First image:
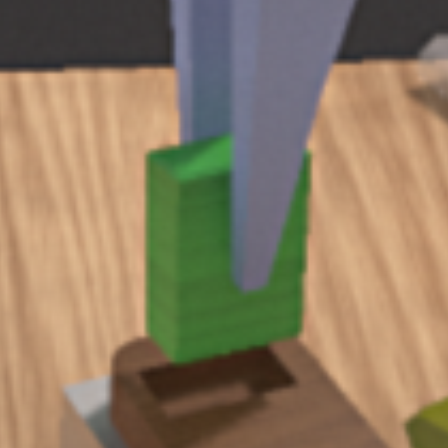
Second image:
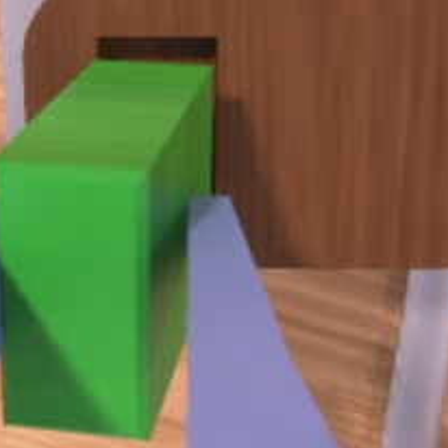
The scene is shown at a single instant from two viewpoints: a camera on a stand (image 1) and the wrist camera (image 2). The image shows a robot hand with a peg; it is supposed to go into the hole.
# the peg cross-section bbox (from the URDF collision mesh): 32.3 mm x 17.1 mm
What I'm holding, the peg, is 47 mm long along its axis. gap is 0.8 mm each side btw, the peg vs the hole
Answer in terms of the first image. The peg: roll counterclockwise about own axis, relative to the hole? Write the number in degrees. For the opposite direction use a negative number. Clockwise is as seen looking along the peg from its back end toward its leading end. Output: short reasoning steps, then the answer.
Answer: Across its leading end, its midline runs from (164, 350) to (280, 324)
Matched to the hole, that would run from (164, 350) to (280, 324)
So it's rolled about 0°
=> 0

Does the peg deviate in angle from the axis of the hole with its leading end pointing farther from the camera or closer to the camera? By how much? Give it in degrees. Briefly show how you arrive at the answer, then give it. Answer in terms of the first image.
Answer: Leading end at (222, 337)
30 mm back along its center line: (226, 219)
If it were straight, that would be at (234, 230)
The difference has a component of 11.7 px farther from the camera
At about 2.55 px/mm, that's 11.7 / 2.55 = 4.6 mm
Its back end leans asin(4.6 / 30) = 9° that way, so its leading end points closer to the camera
=> Closer, 9°

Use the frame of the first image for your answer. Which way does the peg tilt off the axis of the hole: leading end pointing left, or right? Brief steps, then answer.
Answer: Leading end at (222, 337)
30 mm back along its center line: (226, 219)
If it were straight, that would be at (234, 230)
The difference has a component of 8.9 px left
At about 4.51 px/mm, that's 8.9 / 4.51 = 2.0 mm
Its back end leans asin(2.0 / 30) = 4° that way, so its leading end points right
=> Right

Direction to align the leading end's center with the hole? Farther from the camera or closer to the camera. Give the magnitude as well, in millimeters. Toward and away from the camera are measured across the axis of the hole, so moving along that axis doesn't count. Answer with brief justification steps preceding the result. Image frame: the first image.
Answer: The first image: leading end at (222, 337), hole at (217, 377)
The second image: leading end at (155, 165), hole at (157, 140)
Let g be the gap along the axis, d the offset away from the first image's camera, and s the offset to the right in the first image
s ≈ 0.2 mm
In the first image it looks 9.4 mm out along the axis: 0.78 g + 0.62 d = 9.4
In the second image it looks 0.0 mm across the axis (right is positive): -0.91 d + 0.41 s = 0.0
Solving: g = 12.0 mm, d = 0.1 mm
=> Closer, 0.1 mm
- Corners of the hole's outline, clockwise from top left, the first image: (135, 371), (264, 339), (300, 384), (169, 418)
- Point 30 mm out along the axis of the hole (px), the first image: (228, 274)
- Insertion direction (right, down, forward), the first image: [0.03, 0.72, 0.69]
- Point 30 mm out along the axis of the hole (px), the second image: (150, 214)
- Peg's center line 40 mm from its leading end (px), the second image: (85, 281)
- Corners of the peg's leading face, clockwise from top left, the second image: (105, 66), (205, 70), (203, 261), (108, 253)
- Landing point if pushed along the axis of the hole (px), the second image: (157, 139)
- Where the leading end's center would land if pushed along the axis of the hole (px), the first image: (218, 377)
